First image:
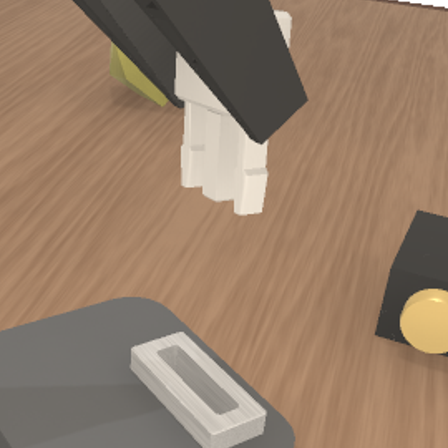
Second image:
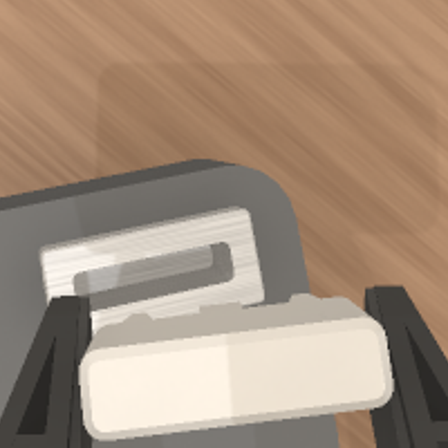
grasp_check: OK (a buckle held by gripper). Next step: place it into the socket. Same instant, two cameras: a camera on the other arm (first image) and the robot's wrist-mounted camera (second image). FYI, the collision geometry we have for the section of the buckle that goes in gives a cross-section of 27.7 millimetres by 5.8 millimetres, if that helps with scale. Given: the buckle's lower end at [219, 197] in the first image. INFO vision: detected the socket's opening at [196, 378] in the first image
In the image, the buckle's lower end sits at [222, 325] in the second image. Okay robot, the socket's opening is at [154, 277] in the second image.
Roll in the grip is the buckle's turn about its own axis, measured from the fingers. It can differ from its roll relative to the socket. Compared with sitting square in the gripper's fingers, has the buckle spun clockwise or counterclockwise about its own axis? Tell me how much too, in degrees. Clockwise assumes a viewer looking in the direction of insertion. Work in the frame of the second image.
counterclockwise, 5°
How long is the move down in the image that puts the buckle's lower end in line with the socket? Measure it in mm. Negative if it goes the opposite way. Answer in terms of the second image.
+0.5
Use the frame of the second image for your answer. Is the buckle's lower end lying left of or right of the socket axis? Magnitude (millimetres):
right, 1.3 mm
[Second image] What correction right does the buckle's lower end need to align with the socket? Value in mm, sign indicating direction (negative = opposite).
-1.3
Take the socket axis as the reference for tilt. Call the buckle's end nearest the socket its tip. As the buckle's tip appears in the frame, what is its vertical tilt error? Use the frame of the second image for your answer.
Tip tilted down
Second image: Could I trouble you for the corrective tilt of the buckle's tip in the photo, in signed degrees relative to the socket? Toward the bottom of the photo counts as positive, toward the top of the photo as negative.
-3°
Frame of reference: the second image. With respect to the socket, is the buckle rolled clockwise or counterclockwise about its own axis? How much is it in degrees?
clockwise, 4°
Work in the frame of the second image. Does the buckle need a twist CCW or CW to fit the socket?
It needs a 4° twist CCW.
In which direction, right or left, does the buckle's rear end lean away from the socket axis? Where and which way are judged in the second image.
left
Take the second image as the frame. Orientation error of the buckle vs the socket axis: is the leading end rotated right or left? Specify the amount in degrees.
right, 10°
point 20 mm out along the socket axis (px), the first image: [203, 313]
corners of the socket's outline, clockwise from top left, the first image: [154, 351], [177, 344], [241, 406], [217, 415]
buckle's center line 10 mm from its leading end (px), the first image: [222, 153]
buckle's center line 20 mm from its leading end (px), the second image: [228, 348]
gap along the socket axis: 51.6 mm
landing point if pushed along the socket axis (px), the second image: [161, 273]
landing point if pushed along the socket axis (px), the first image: [200, 380]
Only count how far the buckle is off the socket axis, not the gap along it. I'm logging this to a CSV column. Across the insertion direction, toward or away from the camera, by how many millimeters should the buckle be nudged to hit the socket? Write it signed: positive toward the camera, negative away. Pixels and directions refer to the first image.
-0.9
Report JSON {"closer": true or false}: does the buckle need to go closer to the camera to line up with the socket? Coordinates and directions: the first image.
{"closer": false}
